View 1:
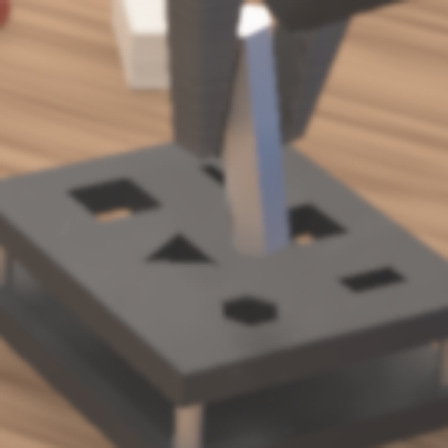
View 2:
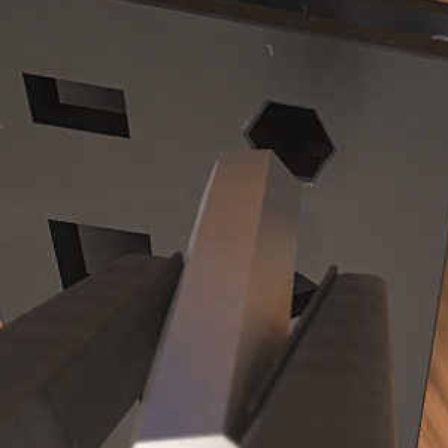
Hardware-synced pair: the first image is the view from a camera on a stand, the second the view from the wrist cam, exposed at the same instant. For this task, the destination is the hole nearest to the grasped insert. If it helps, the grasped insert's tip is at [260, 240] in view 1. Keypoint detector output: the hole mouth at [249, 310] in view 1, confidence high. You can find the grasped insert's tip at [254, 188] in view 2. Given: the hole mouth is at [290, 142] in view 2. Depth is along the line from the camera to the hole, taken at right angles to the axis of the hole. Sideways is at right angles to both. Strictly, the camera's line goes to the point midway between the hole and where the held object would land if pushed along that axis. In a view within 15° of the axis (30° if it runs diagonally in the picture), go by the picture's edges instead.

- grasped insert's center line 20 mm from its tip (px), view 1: [251, 150]
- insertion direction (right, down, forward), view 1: [-0.03, 0.83, 0.55]
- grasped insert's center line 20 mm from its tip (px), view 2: [236, 280]
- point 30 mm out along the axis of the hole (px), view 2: [227, 251]
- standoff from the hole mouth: 15.0 mm
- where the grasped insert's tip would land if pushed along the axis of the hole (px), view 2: [282, 140]
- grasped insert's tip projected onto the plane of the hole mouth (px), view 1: [254, 309]

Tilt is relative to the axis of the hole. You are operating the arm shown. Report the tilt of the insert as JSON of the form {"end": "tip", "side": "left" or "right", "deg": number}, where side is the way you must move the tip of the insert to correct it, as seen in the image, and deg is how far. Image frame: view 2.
{"end": "tip", "side": "right", "deg": 8.9}

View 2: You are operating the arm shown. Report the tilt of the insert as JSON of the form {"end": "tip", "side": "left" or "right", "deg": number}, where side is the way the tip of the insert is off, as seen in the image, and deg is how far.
{"end": "tip", "side": "left", "deg": 8.9}

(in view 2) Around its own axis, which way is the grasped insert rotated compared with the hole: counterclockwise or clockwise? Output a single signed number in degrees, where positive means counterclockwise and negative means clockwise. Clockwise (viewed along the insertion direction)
8.3

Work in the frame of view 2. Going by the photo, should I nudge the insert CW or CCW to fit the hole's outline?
Nudge it 8.3° CW.

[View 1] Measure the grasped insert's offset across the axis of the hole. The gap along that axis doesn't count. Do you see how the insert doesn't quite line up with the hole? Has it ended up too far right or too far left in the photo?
It's ended up too far right.

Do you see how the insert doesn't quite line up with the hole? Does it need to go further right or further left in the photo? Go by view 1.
It needs to go further left.

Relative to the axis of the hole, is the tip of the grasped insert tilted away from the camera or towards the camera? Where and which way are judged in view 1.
away
